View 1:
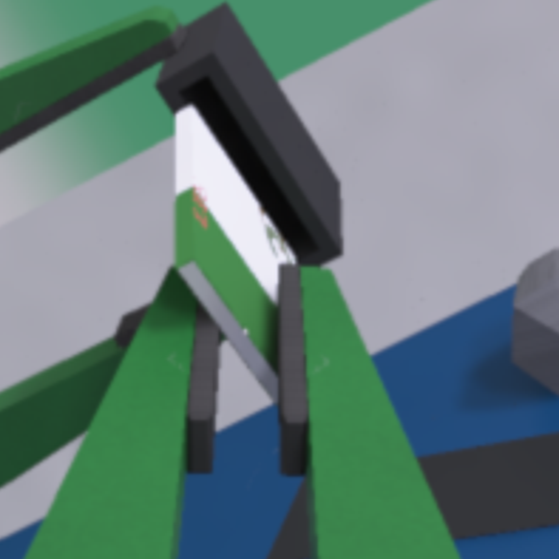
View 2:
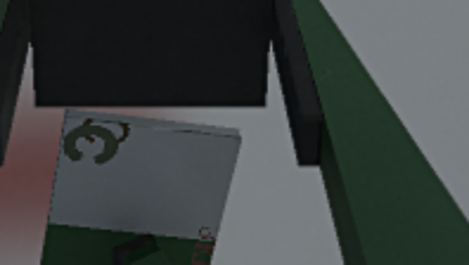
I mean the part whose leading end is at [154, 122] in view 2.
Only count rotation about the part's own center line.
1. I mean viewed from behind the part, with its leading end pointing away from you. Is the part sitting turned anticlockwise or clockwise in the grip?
anticlockwise
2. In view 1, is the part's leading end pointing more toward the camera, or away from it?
away
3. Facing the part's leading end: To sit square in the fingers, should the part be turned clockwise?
no
